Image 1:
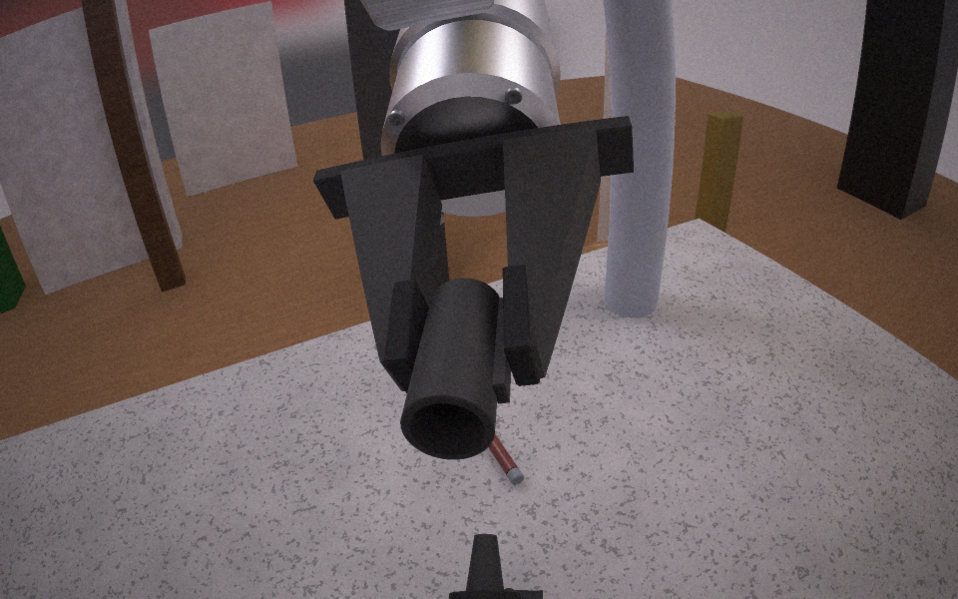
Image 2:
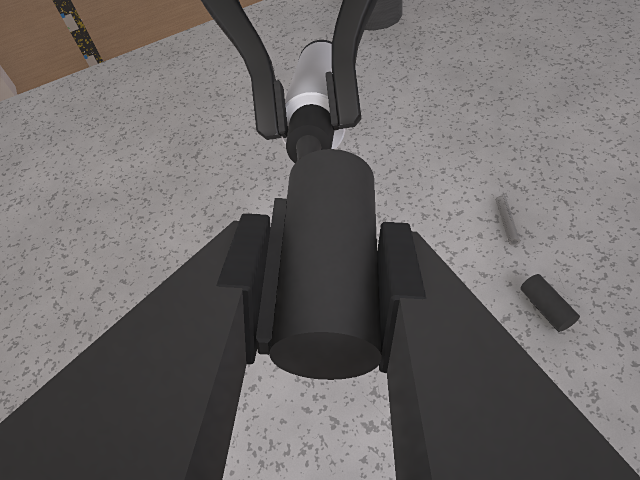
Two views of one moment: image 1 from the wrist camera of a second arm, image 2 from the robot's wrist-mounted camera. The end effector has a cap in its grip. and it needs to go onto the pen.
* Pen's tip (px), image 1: (485, 536)
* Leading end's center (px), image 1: (447, 430)
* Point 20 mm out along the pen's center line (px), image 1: (486, 438)
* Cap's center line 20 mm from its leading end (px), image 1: (457, 363)
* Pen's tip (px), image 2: (306, 163)
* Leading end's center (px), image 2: (331, 180)
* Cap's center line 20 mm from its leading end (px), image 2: (328, 254)
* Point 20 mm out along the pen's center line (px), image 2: (300, 199)
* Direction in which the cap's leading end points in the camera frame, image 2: [0.04, -0.79, 0.61]
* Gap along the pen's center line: 20.0 mm
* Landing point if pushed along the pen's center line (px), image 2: (333, 146)
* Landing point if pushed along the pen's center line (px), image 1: (442, 531)

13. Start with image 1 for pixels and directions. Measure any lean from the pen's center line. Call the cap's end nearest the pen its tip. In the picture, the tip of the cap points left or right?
left

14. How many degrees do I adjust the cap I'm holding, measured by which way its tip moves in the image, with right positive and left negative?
4.0°

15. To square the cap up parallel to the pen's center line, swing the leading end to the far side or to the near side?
Far side

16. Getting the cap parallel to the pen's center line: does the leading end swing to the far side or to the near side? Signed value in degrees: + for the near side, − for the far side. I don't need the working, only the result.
-19.0

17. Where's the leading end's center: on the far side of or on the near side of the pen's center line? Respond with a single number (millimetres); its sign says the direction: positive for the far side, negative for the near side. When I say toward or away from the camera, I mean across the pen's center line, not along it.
-3.3

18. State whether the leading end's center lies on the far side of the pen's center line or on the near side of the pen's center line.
Near side

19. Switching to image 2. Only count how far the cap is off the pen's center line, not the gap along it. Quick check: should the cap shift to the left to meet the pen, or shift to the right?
It should shift to the left.

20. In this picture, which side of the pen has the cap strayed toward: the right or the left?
It has strayed toward the right.
